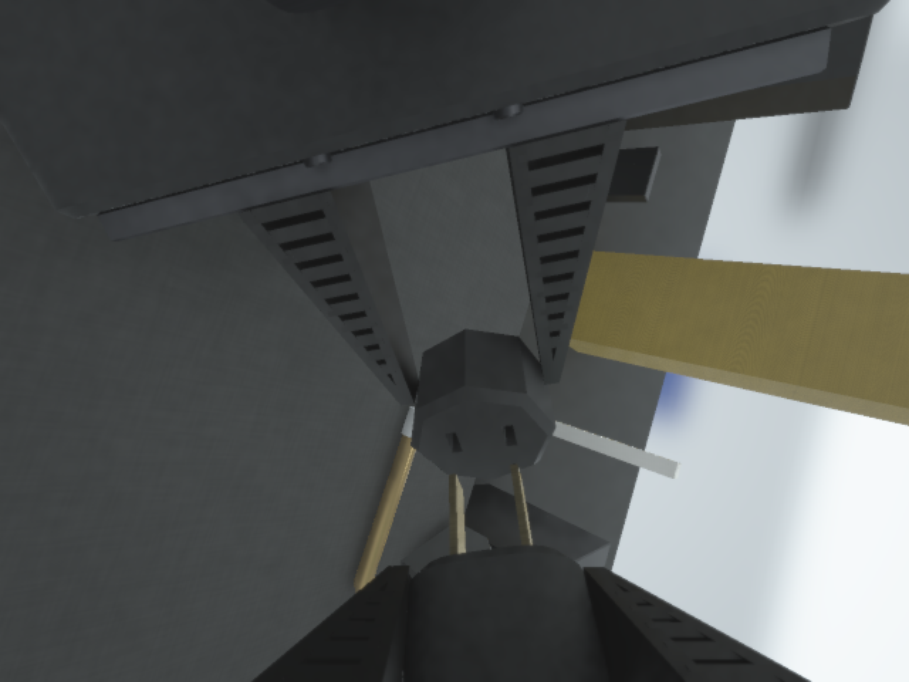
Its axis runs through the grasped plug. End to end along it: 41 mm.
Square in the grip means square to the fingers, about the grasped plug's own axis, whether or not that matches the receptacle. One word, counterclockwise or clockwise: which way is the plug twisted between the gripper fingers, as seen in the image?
counterclockwise
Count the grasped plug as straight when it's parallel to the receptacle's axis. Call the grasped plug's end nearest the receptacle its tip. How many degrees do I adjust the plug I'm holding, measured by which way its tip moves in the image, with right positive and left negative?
2.7°
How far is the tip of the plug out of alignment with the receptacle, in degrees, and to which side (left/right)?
2.7 degrees, left
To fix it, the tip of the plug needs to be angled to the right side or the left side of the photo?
It needs to be angled to the right side.
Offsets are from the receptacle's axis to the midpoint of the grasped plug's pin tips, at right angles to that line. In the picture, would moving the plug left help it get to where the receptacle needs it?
Yes
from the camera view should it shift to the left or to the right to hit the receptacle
to the left
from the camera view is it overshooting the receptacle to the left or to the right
to the right
